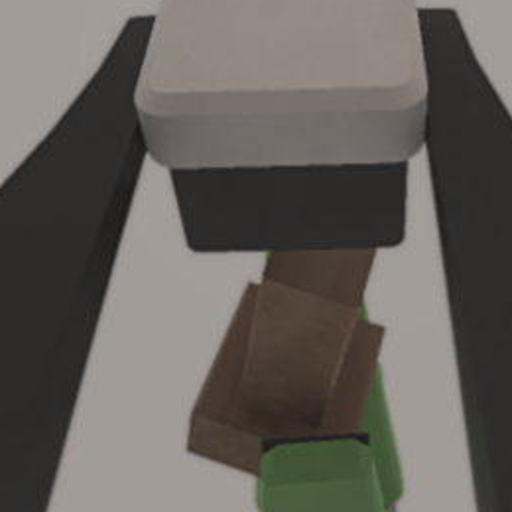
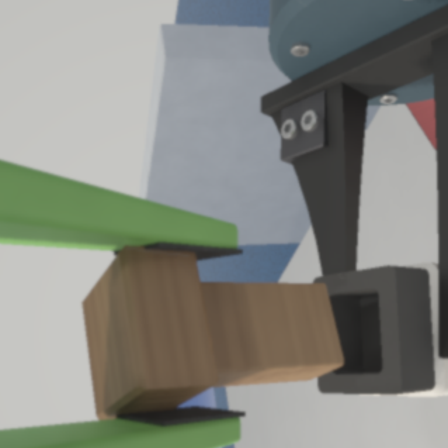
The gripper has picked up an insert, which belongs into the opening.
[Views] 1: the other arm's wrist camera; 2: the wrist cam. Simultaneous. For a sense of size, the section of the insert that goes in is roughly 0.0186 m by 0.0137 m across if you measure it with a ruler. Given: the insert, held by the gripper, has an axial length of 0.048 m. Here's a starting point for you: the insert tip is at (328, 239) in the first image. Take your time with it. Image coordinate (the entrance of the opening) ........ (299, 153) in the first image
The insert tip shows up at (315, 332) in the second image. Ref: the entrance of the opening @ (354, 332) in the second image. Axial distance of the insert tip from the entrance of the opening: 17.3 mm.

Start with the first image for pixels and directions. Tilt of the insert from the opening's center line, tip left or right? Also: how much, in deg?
11° right
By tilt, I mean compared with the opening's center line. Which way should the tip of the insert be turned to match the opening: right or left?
Left
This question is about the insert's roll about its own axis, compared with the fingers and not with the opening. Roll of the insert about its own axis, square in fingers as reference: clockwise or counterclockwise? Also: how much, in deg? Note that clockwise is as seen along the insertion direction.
18° counterclockwise
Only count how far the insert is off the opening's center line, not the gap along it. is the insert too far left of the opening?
no
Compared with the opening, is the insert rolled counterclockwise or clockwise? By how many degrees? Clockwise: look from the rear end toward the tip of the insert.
16° counterclockwise
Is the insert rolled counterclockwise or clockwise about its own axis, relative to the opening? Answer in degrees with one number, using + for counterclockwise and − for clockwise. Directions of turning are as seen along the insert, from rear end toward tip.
16
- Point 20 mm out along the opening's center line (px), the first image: (307, 252)
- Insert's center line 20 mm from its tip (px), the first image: (307, 319)
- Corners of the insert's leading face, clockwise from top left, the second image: (290, 304), (324, 281), (344, 364), (307, 381)
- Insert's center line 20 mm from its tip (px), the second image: (237, 335)
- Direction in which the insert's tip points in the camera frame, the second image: [0.89, -0.03, 0.46]
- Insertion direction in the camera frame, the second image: [0.78, -0.01, 0.63]
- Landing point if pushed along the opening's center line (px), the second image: (364, 331)
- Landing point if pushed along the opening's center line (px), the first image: (323, 153)
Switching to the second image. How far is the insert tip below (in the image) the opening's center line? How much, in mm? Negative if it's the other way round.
0
